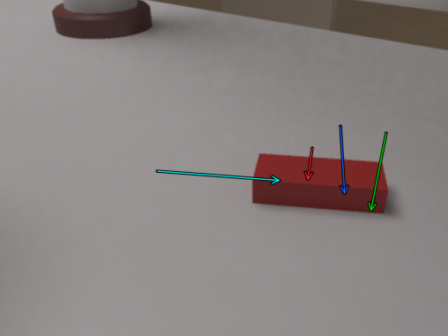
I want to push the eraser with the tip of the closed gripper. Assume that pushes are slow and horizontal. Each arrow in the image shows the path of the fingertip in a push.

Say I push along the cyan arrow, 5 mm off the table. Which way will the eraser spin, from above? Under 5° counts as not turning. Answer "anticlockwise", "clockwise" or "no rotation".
no rotation
